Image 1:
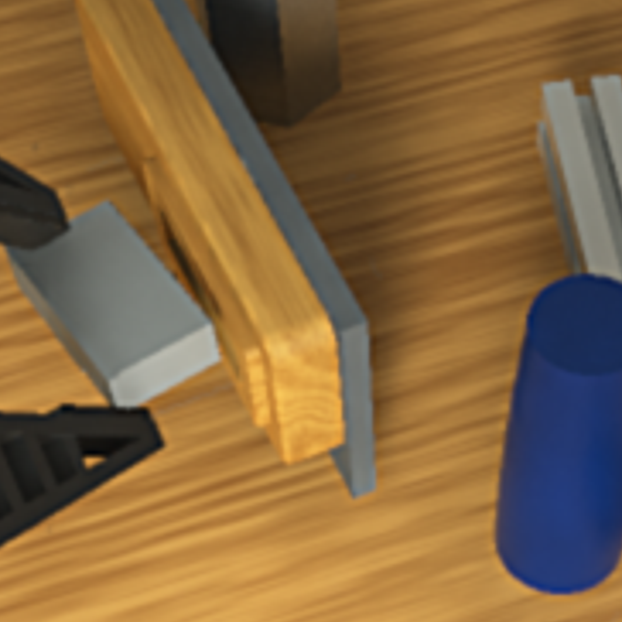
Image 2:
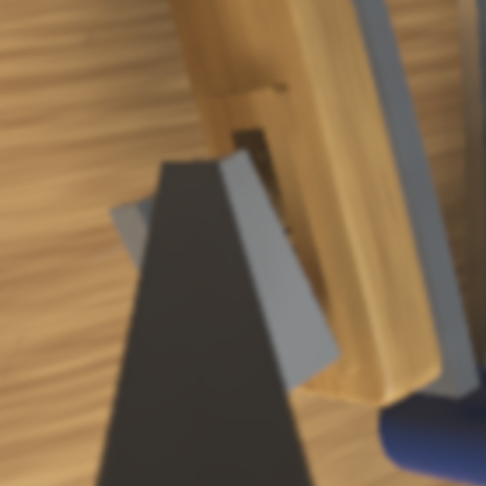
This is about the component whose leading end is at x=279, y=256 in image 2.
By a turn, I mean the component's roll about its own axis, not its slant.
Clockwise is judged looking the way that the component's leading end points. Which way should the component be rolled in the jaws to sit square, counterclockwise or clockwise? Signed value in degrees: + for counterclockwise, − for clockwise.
-27.4
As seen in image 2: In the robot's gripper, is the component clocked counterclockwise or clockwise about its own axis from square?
counterclockwise
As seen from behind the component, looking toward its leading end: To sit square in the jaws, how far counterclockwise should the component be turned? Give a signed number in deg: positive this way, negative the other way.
-27.4
